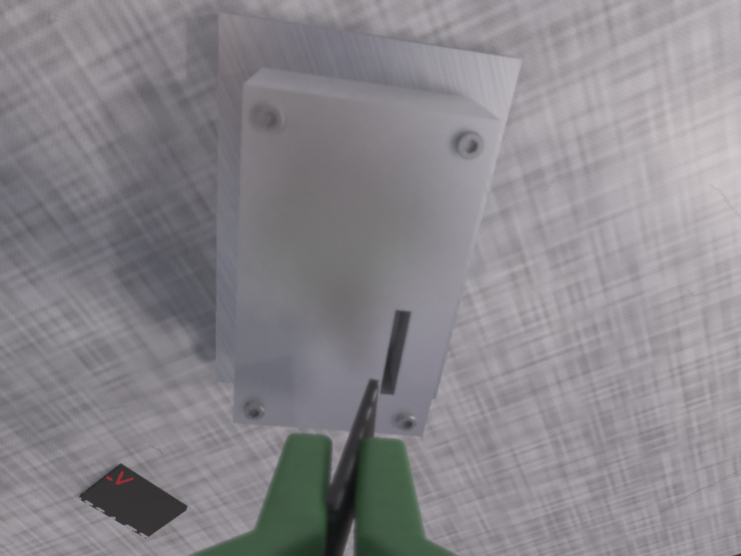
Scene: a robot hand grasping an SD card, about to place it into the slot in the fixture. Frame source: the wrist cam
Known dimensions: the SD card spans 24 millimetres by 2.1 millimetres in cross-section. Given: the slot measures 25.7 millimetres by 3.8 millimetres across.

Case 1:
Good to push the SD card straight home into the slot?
Not yet. Swing the SD card's tail end 16.1° to the right, pivoting on its leading end. Turn it 4.2° clockwise, as seen from its tail end. Shift the SD card 7.3 mm to the right and 4.6 mm toward the viewer. Then guide it straight in.
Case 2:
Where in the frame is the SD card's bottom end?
[371, 420]
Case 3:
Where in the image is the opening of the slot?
[394, 355]
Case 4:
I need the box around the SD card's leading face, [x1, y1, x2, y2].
[363, 377, 379, 458]
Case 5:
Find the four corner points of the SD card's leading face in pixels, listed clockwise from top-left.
[369, 377], [379, 379], [372, 458], [363, 456]
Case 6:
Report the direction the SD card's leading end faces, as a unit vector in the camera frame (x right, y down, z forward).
[0.23, -0.47, 0.85]
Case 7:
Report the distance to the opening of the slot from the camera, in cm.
13.3 cm
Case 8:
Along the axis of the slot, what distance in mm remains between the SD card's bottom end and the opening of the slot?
17.0 mm
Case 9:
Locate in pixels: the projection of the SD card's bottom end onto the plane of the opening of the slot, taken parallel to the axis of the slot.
[367, 373]
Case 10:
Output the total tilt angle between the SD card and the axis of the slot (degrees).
16.1
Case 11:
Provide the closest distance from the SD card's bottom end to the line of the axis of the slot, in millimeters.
8.6
